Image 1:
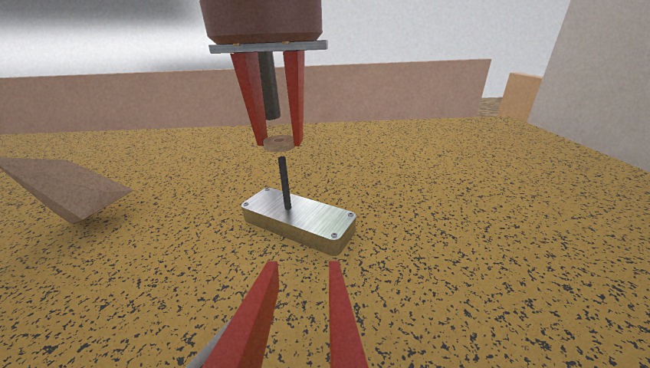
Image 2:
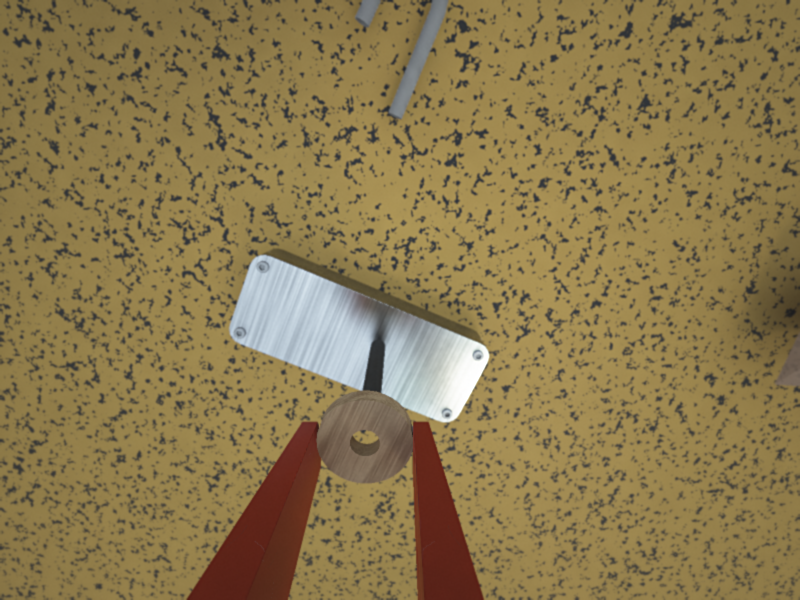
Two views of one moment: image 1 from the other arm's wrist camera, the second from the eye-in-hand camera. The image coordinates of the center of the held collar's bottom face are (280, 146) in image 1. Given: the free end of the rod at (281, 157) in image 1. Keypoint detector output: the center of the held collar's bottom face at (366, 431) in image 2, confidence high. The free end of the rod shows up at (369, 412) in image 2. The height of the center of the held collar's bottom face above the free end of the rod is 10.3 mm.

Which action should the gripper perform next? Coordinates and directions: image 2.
It's lined up and straight, so guide it straight on.
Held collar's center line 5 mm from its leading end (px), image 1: (279, 140)
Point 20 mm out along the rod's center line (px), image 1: (278, 135)
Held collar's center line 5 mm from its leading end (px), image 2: (365, 441)
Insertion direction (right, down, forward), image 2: [0.00, -0.28, 0.96]
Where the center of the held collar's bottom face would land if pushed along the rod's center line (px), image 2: (369, 412)
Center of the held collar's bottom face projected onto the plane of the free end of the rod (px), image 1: (281, 157)
